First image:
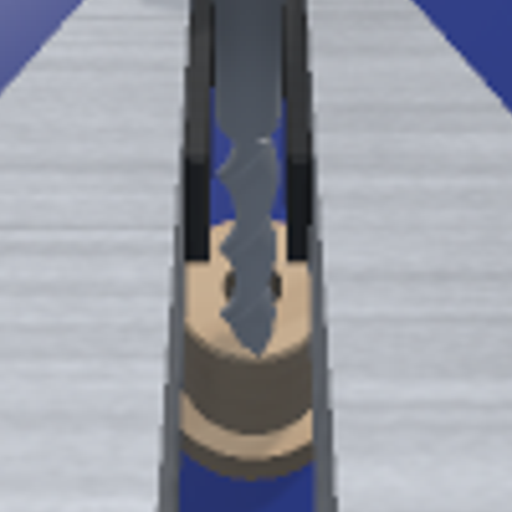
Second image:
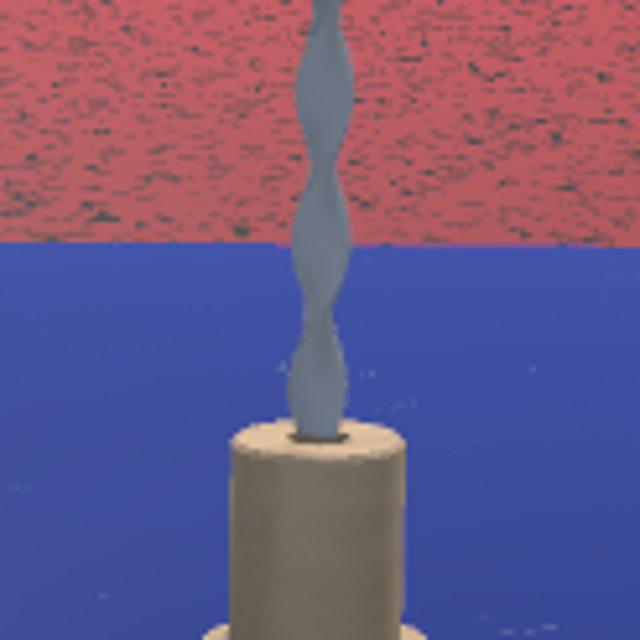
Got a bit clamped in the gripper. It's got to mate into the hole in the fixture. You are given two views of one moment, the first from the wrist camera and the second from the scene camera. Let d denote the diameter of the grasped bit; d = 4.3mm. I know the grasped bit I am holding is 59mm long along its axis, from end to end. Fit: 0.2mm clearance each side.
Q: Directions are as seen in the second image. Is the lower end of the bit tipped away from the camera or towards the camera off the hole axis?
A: towards
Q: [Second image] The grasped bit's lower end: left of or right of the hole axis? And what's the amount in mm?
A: 0.2 mm left
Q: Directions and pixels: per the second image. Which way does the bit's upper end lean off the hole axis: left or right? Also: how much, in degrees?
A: 0°
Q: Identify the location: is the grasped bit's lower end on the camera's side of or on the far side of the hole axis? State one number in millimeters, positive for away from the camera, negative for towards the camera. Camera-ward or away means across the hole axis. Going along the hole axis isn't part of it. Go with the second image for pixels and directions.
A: -4.7
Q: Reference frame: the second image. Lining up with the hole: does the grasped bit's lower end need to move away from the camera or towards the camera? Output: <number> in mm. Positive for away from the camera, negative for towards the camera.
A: 4.7
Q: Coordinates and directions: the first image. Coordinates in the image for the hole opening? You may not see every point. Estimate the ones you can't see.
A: [252, 287]
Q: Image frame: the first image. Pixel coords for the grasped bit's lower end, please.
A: [247, 333]
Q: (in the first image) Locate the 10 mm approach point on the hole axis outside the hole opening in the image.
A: [252, 231]
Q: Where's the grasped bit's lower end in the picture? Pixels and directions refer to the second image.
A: [316, 431]
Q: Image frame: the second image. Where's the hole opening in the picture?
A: [318, 437]
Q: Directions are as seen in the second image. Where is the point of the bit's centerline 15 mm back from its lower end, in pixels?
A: [321, 225]
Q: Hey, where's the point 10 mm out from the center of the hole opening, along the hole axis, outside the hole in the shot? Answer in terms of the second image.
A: [321, 303]
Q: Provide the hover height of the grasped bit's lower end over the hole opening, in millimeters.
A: 1.5
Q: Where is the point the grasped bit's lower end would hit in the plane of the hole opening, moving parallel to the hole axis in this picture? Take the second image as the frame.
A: [315, 452]
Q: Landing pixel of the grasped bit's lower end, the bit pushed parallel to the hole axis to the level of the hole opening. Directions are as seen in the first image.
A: [247, 341]
